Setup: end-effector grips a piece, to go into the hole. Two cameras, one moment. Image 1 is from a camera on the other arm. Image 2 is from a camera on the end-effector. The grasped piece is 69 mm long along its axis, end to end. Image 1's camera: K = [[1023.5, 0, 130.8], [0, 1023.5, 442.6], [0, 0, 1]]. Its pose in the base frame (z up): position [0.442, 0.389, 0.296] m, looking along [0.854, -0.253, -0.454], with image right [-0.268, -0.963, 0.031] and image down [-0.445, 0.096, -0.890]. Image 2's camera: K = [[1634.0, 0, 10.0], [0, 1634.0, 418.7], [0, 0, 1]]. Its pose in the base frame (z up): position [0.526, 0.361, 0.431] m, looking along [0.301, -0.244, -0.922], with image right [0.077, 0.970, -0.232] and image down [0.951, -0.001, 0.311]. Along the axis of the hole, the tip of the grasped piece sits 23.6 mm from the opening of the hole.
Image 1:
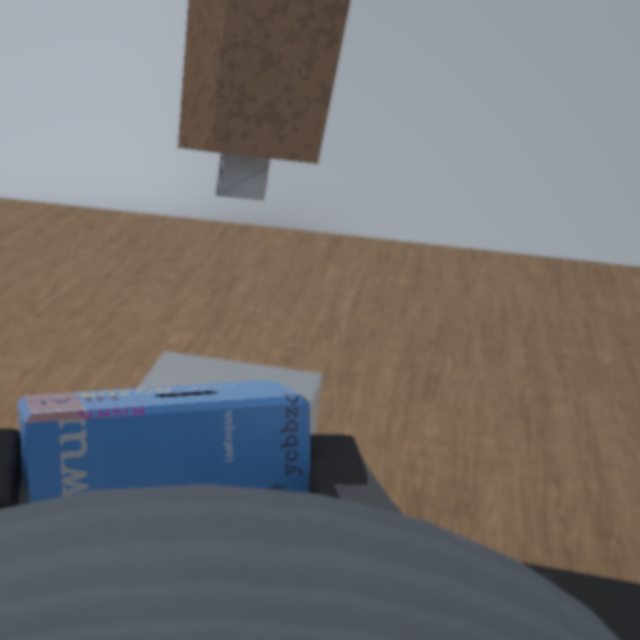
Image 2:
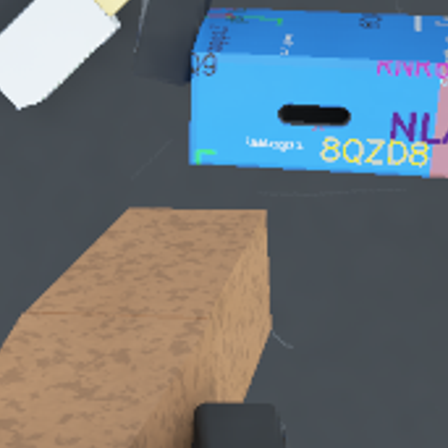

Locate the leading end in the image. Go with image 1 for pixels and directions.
(240, 198)

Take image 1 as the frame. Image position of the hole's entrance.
(186, 394)

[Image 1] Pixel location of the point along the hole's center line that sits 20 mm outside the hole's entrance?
(182, 230)

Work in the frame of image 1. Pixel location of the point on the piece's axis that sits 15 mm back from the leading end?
(256, 72)

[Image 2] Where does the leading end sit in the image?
(211, 249)

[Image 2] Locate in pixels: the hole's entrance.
(314, 115)

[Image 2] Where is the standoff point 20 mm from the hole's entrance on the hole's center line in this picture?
(303, 190)

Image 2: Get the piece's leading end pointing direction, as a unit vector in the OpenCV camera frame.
[0.33, -0.45, 0.83]

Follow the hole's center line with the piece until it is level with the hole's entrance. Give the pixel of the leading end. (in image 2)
(233, 157)

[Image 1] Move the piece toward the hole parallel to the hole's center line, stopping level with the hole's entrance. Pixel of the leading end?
(242, 382)

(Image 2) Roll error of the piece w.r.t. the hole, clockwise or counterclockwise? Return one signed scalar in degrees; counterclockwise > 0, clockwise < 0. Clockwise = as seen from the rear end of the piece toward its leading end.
6

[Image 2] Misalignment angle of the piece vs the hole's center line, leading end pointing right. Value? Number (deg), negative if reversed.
8

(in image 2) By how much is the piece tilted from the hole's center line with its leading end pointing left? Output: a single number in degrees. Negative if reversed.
-8

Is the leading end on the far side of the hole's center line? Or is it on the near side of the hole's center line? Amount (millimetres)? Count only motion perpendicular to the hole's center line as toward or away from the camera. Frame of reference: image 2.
6.5 mm to the far side

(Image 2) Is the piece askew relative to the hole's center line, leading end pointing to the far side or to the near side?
Far side

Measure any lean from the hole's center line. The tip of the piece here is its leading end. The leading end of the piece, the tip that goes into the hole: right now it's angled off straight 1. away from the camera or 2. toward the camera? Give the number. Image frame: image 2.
1
